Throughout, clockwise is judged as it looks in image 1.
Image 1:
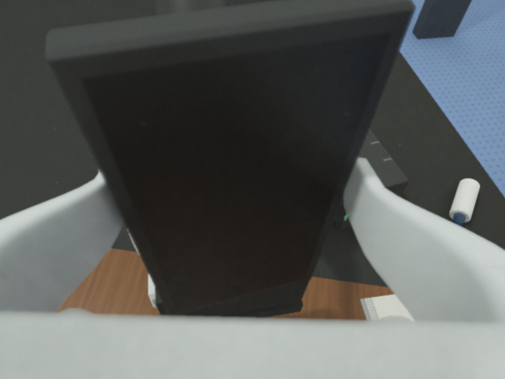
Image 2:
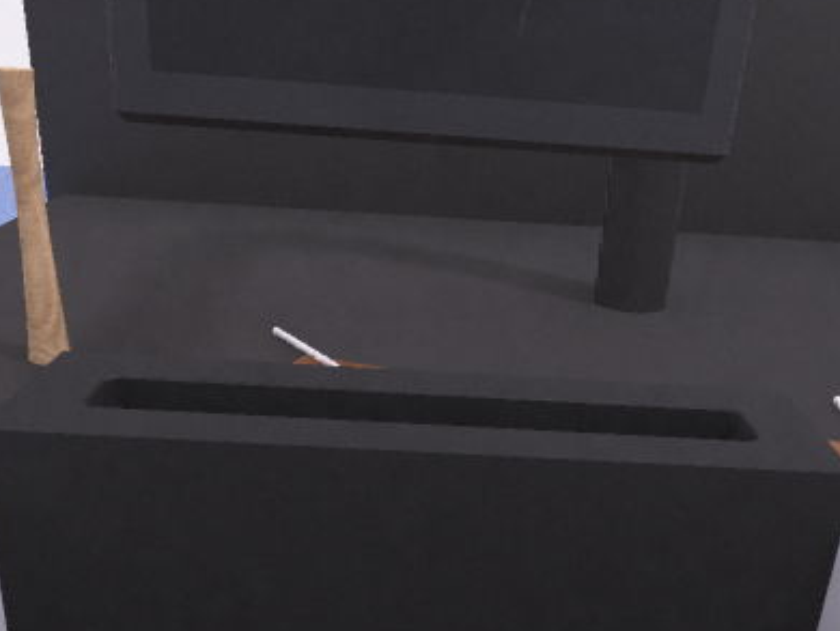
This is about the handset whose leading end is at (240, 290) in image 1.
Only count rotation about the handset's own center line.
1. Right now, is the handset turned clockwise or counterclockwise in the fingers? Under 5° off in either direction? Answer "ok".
counterclockwise
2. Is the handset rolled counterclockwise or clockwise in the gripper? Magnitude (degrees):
16° counterclockwise
